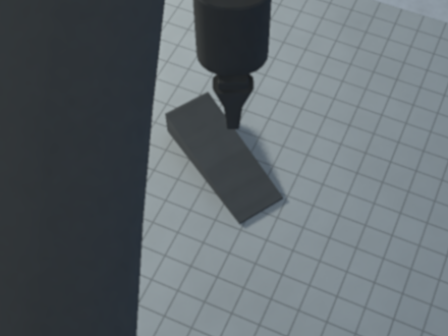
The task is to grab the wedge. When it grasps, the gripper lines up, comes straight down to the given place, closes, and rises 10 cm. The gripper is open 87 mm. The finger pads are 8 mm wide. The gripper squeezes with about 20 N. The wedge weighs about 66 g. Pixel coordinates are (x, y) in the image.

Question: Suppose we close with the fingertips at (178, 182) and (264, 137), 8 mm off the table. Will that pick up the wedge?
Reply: Yes
